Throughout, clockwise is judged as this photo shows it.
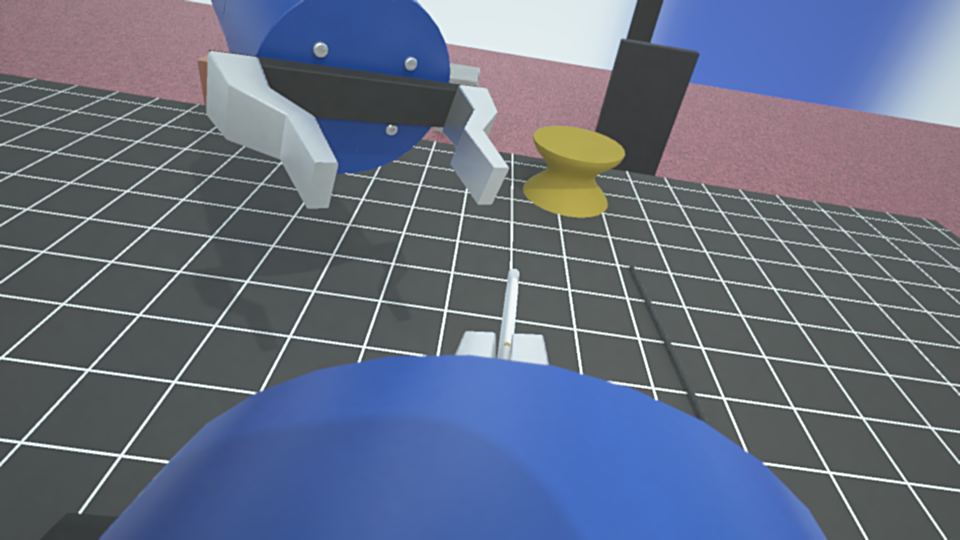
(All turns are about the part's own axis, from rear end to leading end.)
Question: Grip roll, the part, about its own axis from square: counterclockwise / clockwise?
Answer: Clockwise
